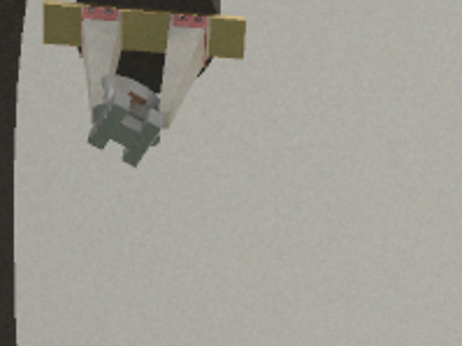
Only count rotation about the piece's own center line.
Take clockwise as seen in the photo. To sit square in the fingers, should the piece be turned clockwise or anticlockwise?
anticlockwise

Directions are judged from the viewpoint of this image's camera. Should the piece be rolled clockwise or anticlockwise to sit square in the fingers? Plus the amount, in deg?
anticlockwise, 28 degrees

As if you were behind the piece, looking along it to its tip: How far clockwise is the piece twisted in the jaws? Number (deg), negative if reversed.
-28

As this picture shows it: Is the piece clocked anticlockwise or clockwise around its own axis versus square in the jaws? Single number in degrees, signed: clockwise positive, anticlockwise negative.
+28
